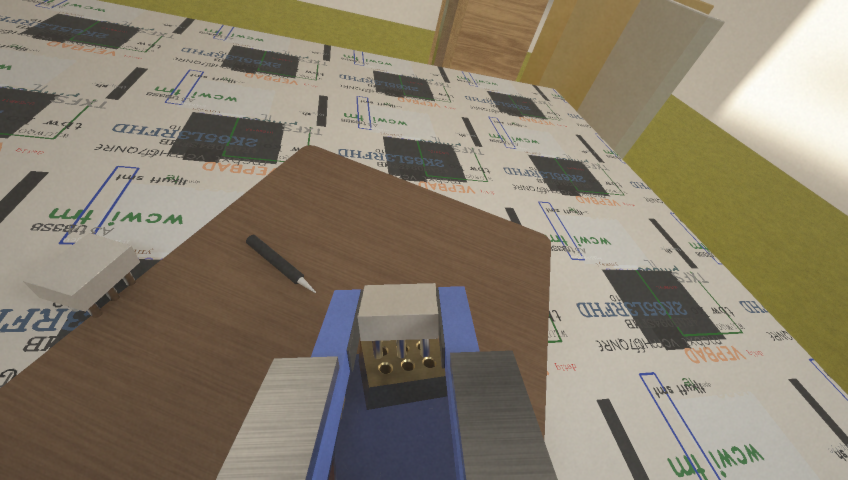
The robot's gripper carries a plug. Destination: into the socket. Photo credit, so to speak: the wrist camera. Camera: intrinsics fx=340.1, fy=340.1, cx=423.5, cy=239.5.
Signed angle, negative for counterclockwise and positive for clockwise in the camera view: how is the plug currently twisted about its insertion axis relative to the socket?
15°

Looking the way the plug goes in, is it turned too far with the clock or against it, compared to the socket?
With it

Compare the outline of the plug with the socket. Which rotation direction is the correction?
Counterclockwise

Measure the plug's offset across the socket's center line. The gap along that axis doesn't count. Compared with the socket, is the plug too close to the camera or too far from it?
Too close

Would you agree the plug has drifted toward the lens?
Yes

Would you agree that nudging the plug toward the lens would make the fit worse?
Yes

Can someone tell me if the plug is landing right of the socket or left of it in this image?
It's landing left of it.

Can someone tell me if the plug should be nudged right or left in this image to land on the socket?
It should be nudged right.

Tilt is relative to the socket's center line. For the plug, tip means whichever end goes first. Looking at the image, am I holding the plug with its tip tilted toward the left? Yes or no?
No

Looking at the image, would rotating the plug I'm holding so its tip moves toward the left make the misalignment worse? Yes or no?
No
